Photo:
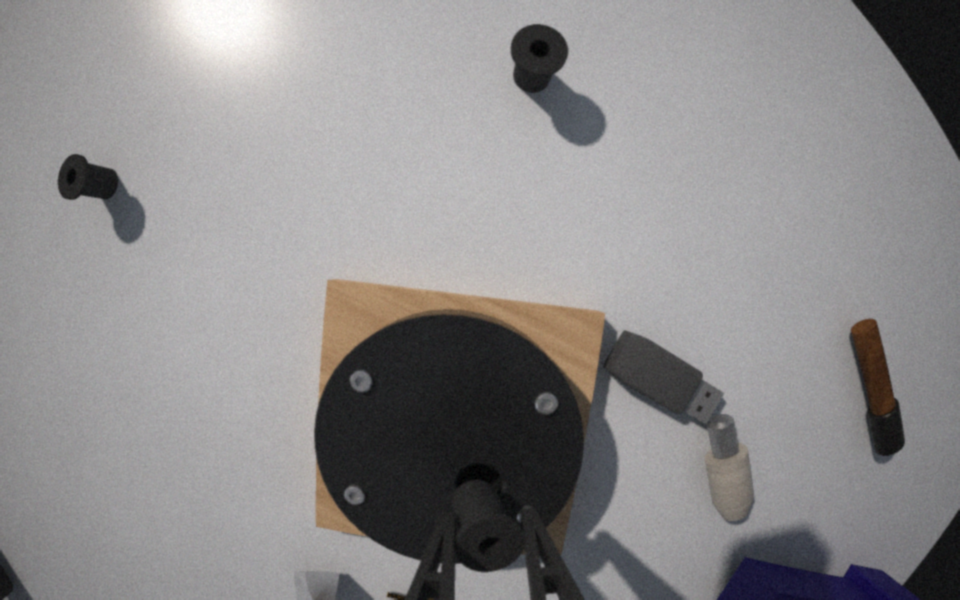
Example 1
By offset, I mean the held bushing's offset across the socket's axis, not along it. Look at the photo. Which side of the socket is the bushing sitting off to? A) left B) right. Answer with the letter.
A
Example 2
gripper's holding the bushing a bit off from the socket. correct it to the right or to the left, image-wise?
to the right
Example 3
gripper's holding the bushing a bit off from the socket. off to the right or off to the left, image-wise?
to the left
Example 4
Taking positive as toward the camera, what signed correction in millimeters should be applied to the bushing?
+1.4 mm
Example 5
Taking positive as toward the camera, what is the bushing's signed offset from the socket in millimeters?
-1.4 mm
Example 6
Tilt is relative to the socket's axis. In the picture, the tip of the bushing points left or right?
left
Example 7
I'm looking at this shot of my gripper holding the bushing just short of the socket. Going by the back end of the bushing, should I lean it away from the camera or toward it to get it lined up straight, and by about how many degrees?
Toward the camera, 6°
